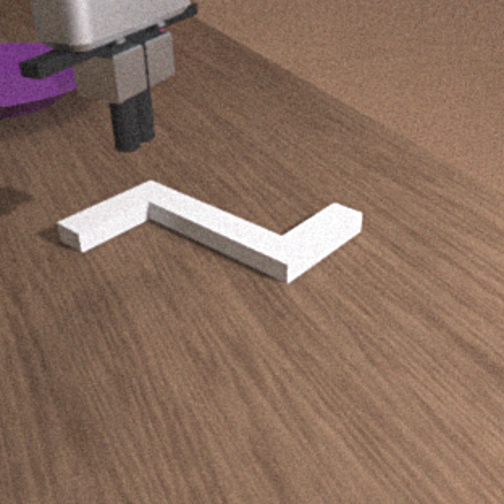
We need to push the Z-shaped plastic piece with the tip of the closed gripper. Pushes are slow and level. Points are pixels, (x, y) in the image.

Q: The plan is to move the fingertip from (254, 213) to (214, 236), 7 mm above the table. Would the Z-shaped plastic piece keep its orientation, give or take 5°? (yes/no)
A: no
